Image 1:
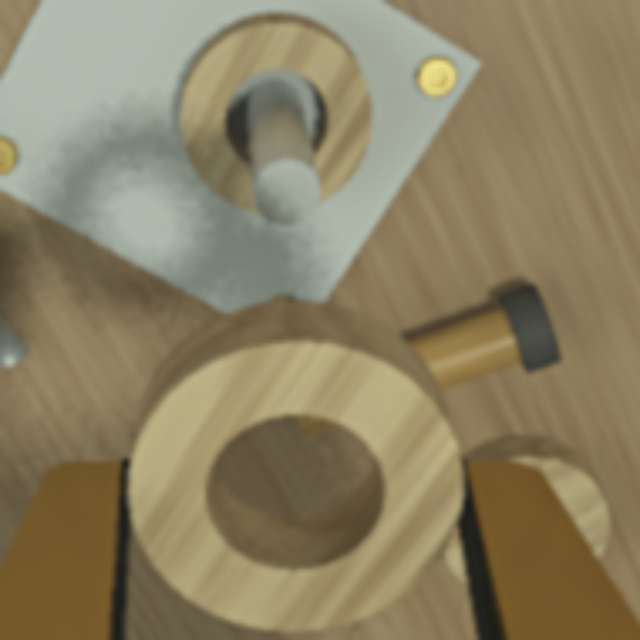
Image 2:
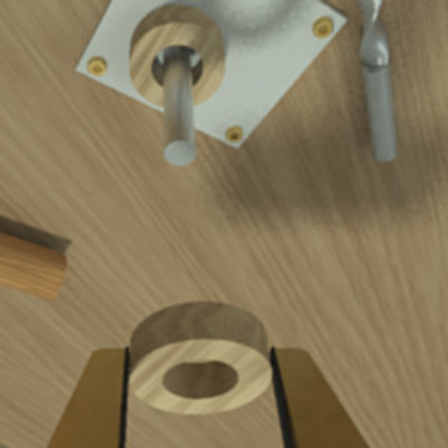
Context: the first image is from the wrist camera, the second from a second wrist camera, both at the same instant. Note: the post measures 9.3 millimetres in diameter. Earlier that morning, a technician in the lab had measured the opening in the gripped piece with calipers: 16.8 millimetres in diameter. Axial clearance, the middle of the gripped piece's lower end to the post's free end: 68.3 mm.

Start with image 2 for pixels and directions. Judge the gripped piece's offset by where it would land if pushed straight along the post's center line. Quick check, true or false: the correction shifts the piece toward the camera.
False
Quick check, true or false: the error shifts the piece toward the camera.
True
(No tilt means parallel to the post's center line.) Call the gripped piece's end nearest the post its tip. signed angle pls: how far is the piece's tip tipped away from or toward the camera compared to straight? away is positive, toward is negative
+2°
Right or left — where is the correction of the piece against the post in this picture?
Left
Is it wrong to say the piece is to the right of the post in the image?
No
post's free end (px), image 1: (287, 193)
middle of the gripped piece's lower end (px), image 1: (292, 444)
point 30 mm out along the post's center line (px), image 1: (298, 265)
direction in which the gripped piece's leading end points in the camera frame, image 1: [0.02, -0.49, 0.87]
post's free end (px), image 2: (180, 153)
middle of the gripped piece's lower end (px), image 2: (198, 342)
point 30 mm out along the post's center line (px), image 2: (182, 231)
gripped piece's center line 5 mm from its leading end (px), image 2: (199, 361)
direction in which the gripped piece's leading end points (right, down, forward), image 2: [-0.02, -0.83, 0.56]
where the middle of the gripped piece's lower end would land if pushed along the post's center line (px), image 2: (189, 139)
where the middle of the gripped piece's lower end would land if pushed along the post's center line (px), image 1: (269, 228)
